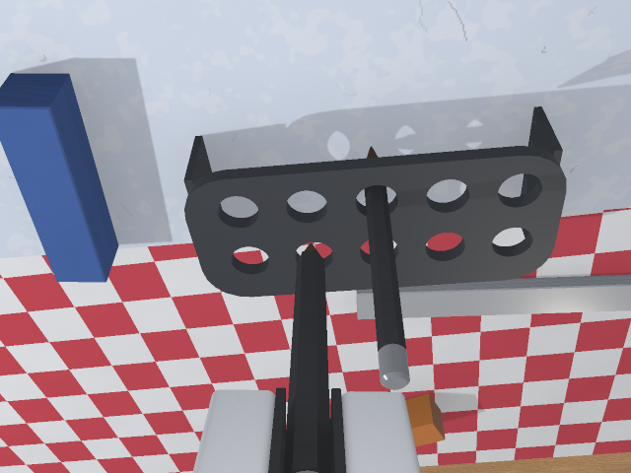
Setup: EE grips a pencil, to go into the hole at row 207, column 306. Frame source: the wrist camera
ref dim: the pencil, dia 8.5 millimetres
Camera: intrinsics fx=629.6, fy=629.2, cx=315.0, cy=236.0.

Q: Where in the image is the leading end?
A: [311, 244]
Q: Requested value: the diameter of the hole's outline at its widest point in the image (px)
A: 42 px
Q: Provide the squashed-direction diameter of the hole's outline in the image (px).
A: 32 px
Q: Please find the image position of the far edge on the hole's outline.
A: [306, 222]
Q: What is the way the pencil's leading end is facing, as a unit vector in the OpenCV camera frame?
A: [0.00, -0.38, 0.92]
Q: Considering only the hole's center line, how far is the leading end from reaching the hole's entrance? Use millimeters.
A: 35.5 mm
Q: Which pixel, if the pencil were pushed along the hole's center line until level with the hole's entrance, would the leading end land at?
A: [312, 176]
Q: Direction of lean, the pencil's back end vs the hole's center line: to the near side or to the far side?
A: near side
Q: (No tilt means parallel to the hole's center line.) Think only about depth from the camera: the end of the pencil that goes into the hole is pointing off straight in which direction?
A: Away from the camera
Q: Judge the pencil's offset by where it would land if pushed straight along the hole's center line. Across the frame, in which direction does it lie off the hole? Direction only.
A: right
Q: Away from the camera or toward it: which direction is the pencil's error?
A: Toward the camera.
